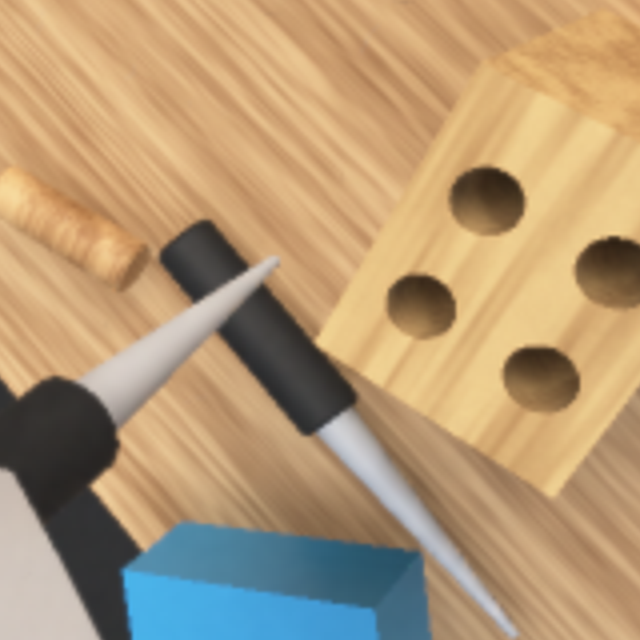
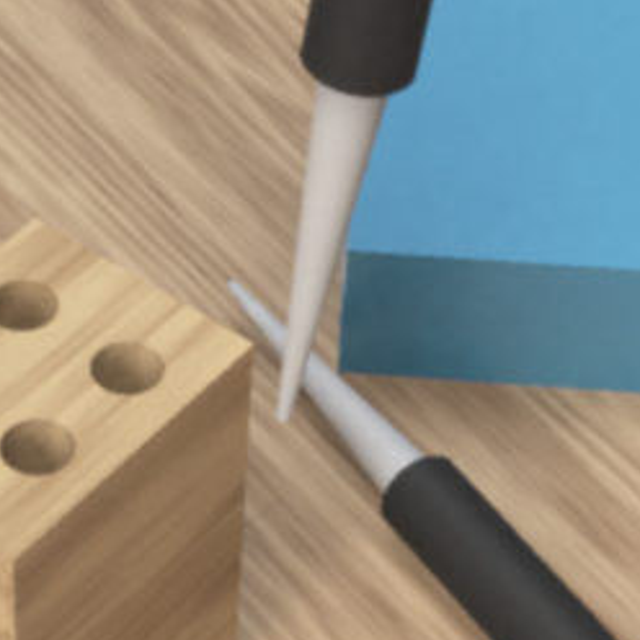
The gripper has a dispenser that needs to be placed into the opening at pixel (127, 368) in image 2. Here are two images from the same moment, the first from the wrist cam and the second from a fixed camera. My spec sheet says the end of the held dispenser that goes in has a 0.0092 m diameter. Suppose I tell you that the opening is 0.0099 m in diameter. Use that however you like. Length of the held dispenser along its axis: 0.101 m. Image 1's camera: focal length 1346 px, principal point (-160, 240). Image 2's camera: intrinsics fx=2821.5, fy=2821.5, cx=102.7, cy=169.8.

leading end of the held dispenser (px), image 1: (274, 260)
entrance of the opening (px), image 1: (420, 306)
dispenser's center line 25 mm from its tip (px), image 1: (189, 330)
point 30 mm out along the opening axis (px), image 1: (344, 367)
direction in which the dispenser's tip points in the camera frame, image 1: [0.69, -0.39, 0.62]
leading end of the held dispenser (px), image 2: (283, 417)
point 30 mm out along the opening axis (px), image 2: (129, 200)
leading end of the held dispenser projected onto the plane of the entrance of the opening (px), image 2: (283, 418)
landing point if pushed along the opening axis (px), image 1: (275, 260)
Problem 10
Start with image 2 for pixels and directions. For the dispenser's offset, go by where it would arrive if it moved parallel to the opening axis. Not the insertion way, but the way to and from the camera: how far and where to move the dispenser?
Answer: 7.9 mm farther from the camera
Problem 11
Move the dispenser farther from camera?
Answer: Yes
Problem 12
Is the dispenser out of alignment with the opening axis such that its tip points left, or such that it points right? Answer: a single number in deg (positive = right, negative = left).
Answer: -7
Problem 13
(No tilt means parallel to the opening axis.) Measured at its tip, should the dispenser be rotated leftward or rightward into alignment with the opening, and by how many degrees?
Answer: Rightward, 7°
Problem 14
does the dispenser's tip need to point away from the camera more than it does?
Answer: yes
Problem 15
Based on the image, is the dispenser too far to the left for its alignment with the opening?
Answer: No
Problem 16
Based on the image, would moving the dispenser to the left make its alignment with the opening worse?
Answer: No
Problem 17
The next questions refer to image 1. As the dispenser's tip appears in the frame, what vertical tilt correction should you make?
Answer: Tip tilted down
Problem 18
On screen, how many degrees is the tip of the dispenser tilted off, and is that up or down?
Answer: 11°, up
